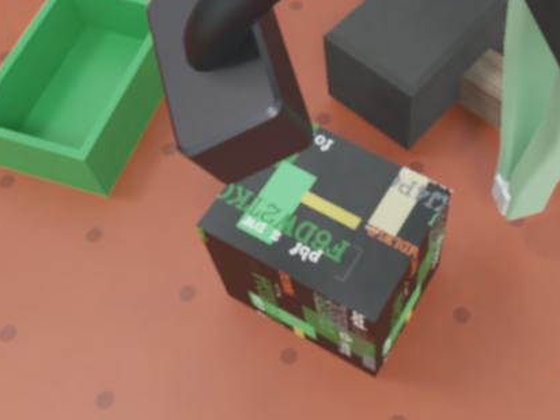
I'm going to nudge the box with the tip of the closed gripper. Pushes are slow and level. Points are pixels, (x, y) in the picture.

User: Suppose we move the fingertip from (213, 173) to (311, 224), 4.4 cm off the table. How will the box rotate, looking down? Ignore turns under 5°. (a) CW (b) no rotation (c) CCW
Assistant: b
